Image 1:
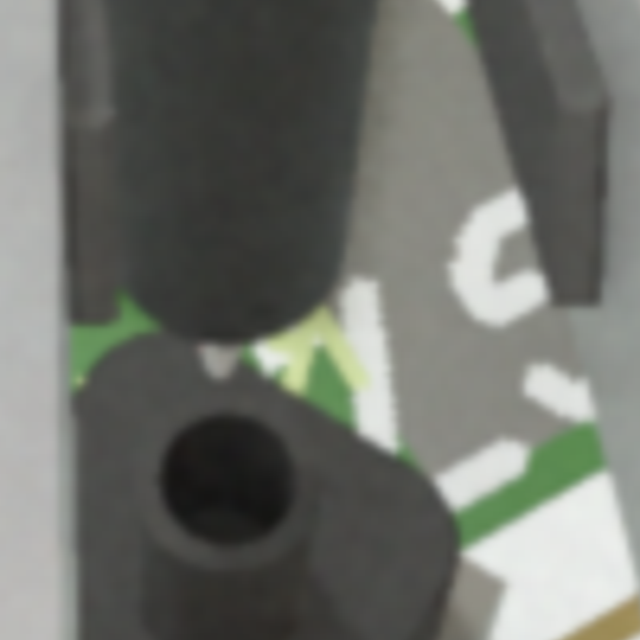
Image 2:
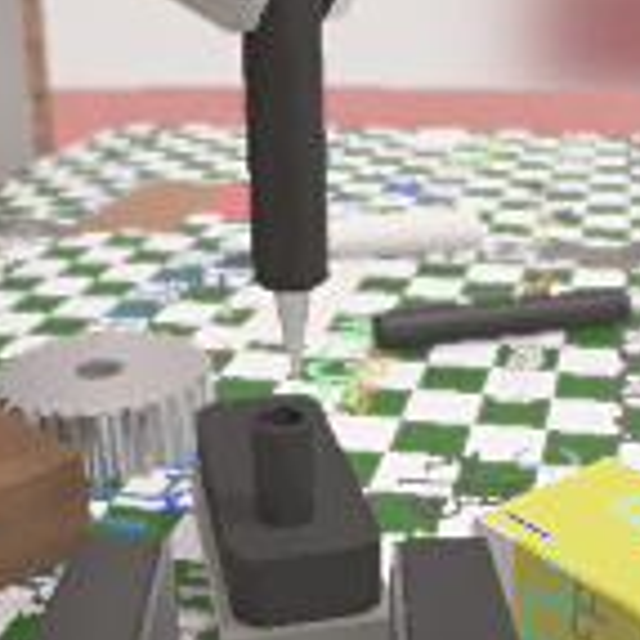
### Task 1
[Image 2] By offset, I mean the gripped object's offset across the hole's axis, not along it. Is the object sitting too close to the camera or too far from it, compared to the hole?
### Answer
Too close
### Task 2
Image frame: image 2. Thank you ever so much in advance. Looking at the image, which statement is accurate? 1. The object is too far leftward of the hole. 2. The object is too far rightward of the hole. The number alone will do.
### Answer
2
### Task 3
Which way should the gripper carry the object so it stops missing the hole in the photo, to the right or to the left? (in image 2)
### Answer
It should carry it to the left.
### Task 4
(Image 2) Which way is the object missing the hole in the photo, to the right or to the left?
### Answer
It's missing it to the right.
